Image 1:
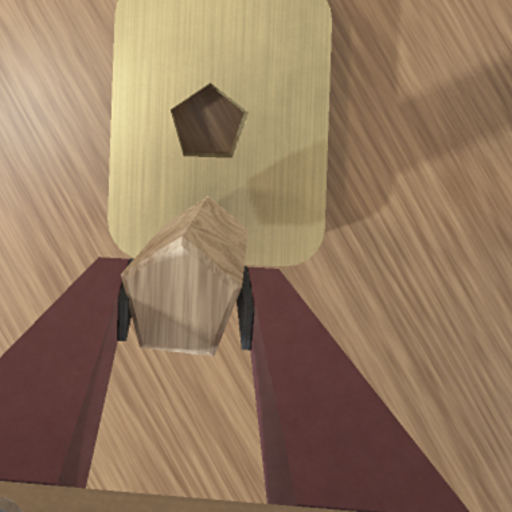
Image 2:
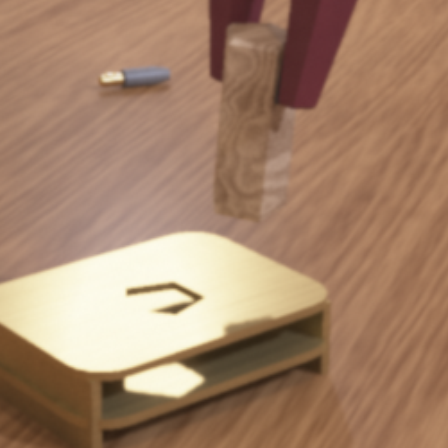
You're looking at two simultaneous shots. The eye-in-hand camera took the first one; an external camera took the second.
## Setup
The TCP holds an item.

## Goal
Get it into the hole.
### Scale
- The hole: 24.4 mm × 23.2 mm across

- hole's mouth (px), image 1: (208, 123)
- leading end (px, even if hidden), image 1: (206, 238)
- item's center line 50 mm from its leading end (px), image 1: (181, 295)
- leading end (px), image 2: (245, 206)
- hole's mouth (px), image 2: (161, 298)
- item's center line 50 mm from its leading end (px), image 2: (260, 47)
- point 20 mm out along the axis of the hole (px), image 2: (161, 233)
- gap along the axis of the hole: 20.9 mm
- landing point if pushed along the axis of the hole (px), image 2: (244, 272)
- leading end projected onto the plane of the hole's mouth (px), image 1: (205, 223)
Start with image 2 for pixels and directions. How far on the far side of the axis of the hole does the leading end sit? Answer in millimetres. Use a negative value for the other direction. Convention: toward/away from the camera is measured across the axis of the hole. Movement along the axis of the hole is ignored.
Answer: 19.2
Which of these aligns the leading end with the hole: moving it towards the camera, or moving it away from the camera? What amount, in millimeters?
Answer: towards, 19.2 mm
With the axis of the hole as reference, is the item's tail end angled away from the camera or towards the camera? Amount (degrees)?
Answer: towards, 5.0°
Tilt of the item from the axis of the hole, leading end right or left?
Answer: left
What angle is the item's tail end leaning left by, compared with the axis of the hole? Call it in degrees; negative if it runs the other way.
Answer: -4.2
